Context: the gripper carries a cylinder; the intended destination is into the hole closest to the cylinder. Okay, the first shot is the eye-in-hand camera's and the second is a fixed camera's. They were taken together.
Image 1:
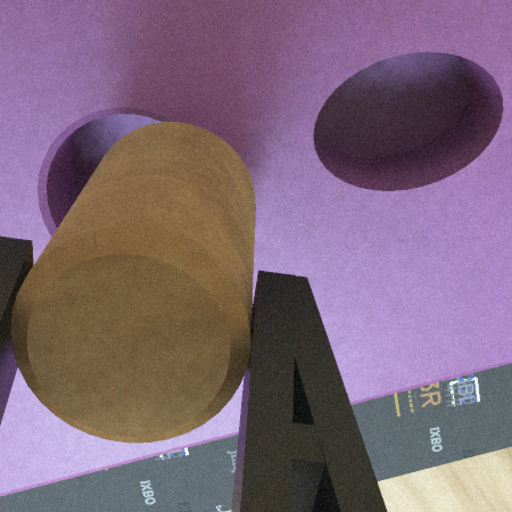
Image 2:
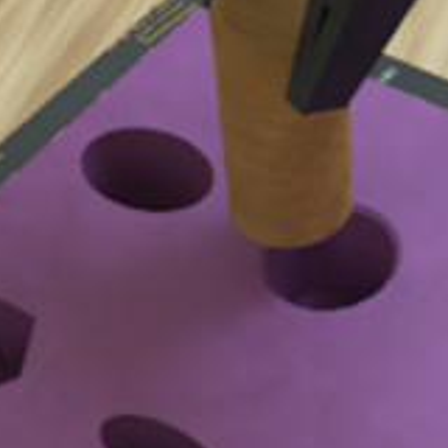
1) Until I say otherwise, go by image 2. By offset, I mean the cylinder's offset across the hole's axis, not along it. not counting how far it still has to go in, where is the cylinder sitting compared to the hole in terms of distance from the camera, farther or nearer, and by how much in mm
farther, 4 mm
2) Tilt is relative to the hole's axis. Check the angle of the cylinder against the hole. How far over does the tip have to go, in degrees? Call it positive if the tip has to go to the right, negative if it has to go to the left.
+2°
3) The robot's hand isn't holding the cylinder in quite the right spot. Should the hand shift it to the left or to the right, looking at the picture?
It should shift it to the right.
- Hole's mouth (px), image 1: [128, 197]
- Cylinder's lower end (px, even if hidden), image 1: [175, 198]
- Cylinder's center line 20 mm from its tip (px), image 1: [158, 253]
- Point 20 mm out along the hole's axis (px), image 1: [108, 243]
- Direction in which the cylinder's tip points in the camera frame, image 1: [-0.06, -0.39, 0.92]
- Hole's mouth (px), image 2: [329, 254]
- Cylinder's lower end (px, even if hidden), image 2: [291, 207]
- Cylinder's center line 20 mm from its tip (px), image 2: [285, 117]
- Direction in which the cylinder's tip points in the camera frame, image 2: [-0.05, 0.77, 0.63]
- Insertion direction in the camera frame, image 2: [-0.01, 0.77, 0.63]
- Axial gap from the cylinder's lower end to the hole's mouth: 0.007 m
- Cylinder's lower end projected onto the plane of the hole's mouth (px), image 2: [295, 238]
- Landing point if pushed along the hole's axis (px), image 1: [179, 184]
